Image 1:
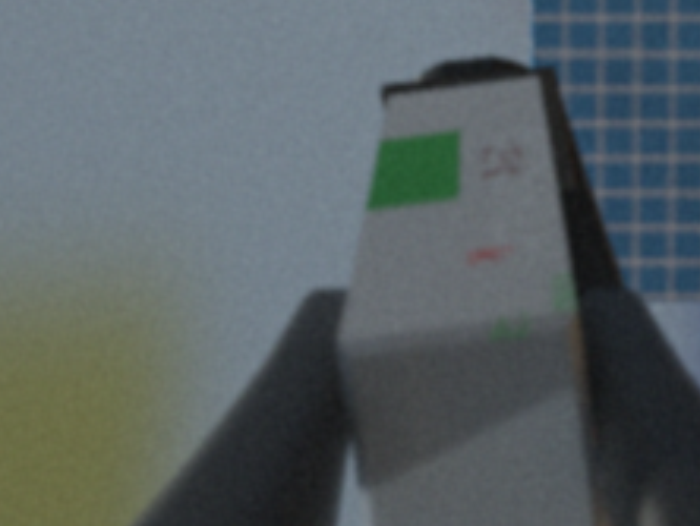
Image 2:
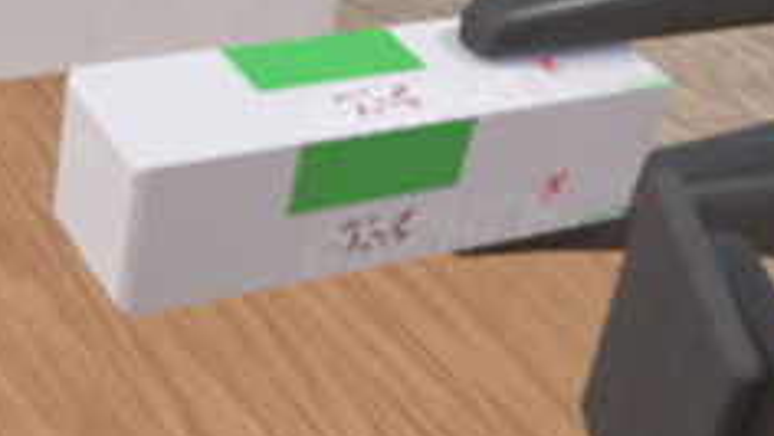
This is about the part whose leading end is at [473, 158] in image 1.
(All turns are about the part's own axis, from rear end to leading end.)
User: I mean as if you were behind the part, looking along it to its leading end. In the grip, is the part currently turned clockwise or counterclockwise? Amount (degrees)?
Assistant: 8° counterclockwise

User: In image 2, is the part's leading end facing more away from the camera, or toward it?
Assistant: toward

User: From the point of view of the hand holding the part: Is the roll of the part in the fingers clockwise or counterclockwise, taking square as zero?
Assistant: counterclockwise
